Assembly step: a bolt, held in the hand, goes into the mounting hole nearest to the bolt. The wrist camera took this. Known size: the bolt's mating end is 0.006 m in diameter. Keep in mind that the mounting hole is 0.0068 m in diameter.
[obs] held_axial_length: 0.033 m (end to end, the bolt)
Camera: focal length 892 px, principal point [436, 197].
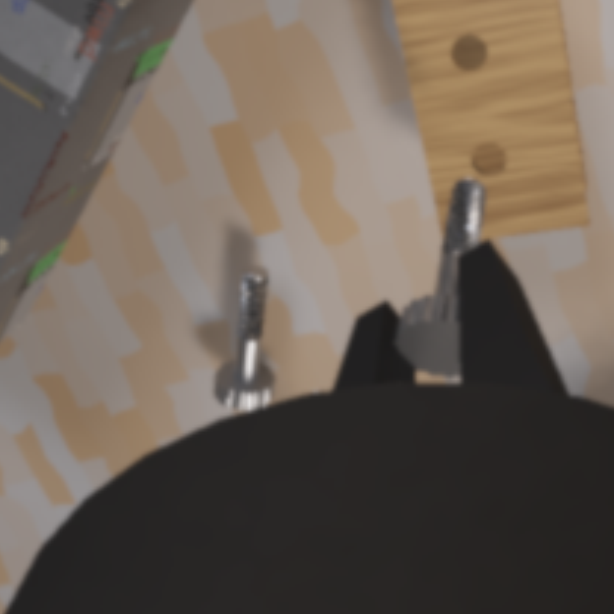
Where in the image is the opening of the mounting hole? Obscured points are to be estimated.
[489, 159]
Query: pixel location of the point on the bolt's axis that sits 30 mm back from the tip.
[446, 331]
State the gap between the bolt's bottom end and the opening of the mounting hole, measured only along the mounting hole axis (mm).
18.8 mm
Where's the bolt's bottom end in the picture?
[469, 190]
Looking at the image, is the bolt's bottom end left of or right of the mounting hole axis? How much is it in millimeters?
Left, 2.1 mm
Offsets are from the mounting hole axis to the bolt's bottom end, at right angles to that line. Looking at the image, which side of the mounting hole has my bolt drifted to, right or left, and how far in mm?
Left, 2.1 mm
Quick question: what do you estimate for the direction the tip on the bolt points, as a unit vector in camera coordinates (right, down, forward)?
[0.14, -0.70, 0.70]
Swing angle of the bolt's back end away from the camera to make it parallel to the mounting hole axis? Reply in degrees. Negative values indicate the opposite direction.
-23
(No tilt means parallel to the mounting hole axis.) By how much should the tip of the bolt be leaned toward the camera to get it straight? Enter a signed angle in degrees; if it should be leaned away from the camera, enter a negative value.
-23°
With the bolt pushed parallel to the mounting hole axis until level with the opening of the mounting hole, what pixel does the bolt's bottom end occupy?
[478, 155]
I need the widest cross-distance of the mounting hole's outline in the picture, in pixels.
36 px
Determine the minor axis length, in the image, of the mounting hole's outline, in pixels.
33 px
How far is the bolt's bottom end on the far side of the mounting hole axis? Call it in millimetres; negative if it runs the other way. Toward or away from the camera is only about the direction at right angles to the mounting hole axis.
-0.4
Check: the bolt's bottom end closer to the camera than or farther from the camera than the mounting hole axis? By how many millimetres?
Closer, 0.4 mm
